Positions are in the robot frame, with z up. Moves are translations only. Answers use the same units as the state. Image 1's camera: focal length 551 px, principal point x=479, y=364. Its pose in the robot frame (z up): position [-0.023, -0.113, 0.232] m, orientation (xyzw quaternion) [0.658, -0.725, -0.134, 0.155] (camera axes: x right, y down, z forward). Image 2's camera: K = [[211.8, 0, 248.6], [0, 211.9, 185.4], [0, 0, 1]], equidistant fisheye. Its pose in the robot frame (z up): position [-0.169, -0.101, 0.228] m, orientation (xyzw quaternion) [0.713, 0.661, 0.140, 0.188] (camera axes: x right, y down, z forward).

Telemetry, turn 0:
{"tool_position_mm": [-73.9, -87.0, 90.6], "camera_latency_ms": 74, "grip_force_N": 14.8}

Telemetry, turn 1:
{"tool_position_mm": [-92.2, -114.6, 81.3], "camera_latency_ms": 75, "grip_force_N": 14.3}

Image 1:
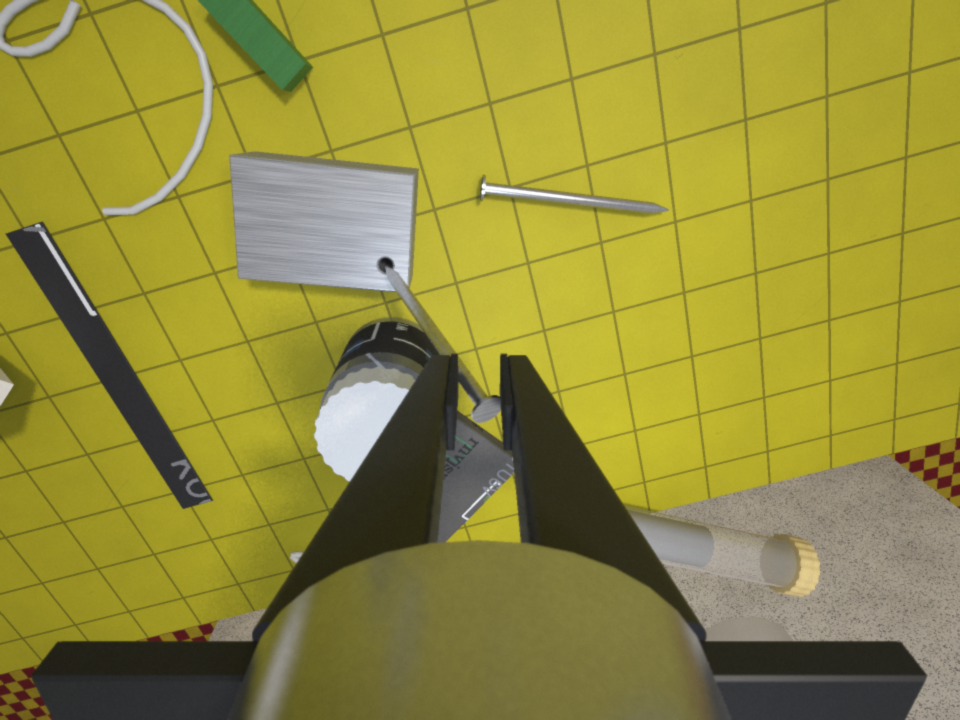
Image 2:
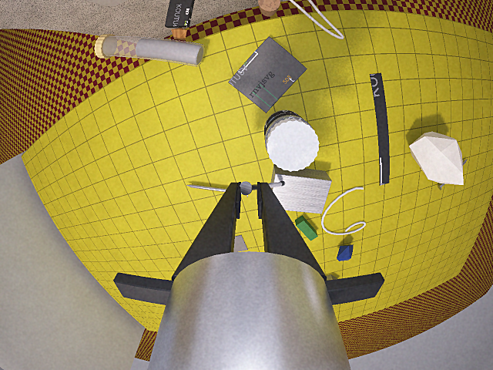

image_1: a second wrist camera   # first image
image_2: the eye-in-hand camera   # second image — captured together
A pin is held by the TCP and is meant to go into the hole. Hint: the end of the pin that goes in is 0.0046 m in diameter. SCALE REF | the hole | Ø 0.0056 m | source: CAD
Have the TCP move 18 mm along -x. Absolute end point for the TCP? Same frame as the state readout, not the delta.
[-110.2, -114.6, 81.3]

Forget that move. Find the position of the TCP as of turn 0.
[-73.9, -87.0, 90.6]

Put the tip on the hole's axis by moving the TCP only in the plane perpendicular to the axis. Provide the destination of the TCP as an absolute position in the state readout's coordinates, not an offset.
[-92.2, -114.3, 81.3]
